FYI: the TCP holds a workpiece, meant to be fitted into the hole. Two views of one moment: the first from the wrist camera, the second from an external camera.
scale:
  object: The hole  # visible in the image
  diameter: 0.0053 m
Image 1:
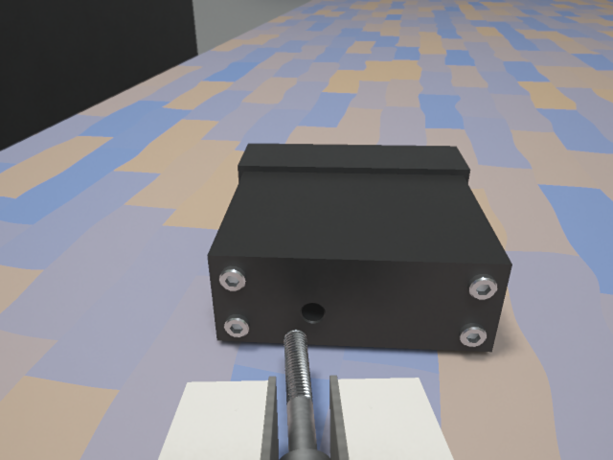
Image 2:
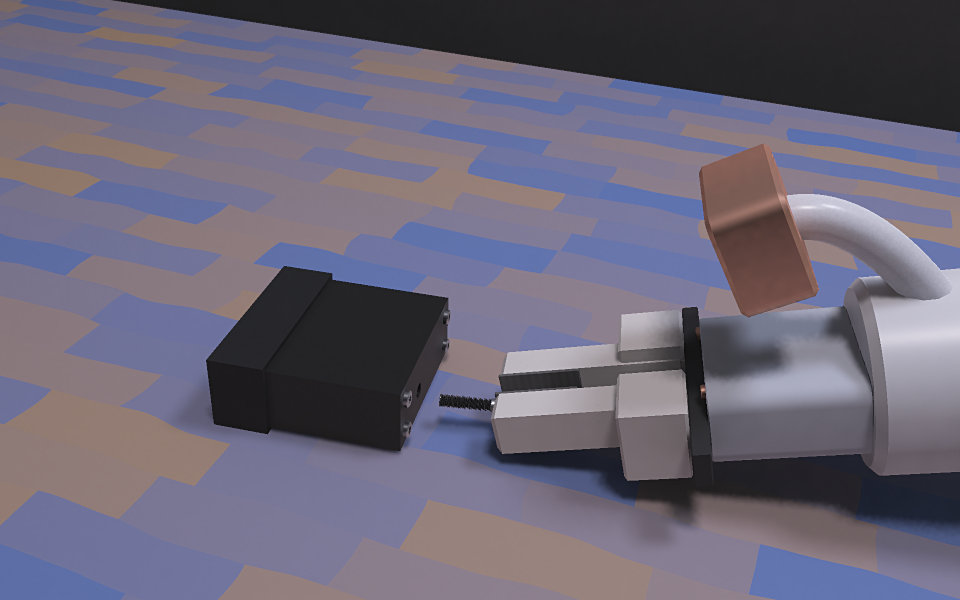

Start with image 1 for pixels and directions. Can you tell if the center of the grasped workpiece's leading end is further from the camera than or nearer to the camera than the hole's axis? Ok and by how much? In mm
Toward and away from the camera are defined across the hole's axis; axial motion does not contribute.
further, 0.3 mm

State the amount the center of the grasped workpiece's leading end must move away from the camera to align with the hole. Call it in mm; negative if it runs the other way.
-0.3

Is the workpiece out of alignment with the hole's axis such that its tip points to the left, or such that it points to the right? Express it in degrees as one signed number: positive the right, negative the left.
-7
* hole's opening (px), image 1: (312, 313)
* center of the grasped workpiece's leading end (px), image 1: (295, 338)
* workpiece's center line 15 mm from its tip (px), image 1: (298, 391)
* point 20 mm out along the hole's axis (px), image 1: (308, 376)
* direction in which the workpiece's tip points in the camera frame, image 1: [-0.05, -0.49, 0.87]
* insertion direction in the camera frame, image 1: [0.07, -0.49, 0.87]
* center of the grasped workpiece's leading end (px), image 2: (439, 400)
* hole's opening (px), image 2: (418, 390)
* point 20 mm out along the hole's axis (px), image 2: (472, 399)
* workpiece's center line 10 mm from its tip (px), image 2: (467, 402)
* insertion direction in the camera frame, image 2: [-0.97, -0.15, 0.16]
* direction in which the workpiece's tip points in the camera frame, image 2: [-0.99, -0.09, 0.06]
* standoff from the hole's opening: 8.8 mm
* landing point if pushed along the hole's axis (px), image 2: (416, 396)
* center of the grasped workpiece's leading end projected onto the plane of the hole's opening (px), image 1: (298, 312)

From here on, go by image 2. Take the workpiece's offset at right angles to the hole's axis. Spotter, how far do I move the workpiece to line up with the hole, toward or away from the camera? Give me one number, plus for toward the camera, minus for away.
-2.7 mm

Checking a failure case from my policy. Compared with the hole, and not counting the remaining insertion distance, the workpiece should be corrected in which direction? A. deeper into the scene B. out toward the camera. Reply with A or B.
A
